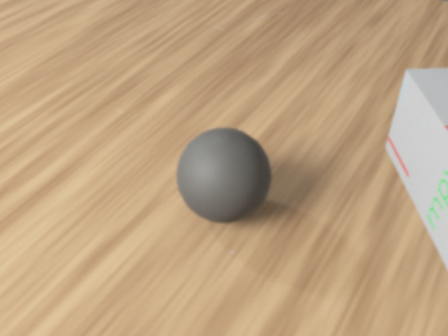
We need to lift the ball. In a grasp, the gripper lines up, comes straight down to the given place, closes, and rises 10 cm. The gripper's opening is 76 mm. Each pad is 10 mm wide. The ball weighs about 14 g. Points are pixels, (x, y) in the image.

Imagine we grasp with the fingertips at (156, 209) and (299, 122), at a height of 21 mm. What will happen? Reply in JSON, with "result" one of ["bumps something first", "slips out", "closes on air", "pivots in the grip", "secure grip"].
{"result": "secure grip"}
